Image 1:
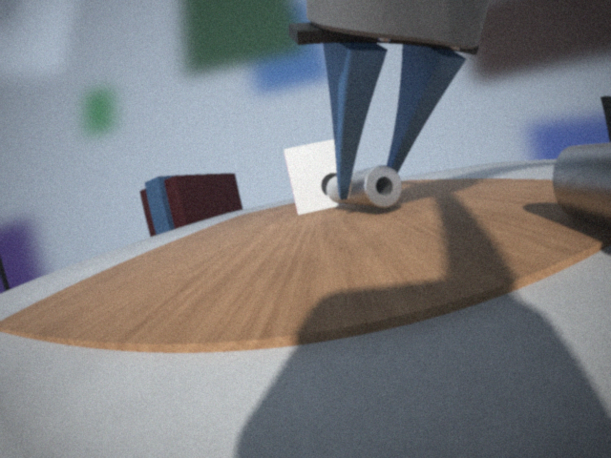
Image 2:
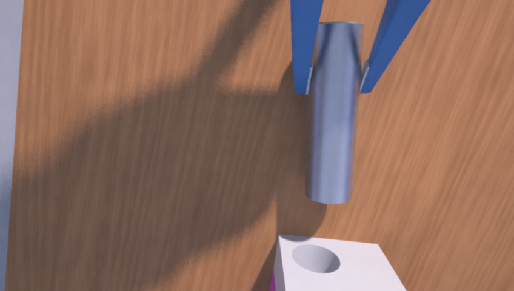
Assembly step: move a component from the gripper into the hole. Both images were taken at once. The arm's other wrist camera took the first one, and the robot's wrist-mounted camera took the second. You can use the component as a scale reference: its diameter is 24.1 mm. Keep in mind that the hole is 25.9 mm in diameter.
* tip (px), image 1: [340, 189]
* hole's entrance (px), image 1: [333, 185]
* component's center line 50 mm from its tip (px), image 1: [362, 187]
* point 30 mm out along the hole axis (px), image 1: [339, 184]
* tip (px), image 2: [328, 194]
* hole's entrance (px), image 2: [315, 257]
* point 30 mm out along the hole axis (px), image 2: [325, 206]
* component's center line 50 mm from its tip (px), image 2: [333, 97]
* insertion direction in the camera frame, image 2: [-0.12, 0.95, 0.27]
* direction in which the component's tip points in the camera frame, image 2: [0.00, 0.96, 0.27]
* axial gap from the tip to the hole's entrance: 35.4 mm
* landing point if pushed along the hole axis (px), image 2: [316, 253]
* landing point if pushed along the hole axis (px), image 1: [333, 189]
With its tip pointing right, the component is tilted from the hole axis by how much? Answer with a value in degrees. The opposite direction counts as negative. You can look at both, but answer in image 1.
-7
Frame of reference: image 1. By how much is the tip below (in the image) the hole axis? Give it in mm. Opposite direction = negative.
+4.3
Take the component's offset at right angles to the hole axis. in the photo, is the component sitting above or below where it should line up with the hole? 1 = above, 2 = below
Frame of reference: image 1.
2
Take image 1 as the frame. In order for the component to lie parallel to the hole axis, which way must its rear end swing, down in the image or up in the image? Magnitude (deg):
down, 1°
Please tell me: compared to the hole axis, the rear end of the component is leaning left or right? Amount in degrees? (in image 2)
left, 7°
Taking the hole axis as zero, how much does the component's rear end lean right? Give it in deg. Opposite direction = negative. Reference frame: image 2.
-7
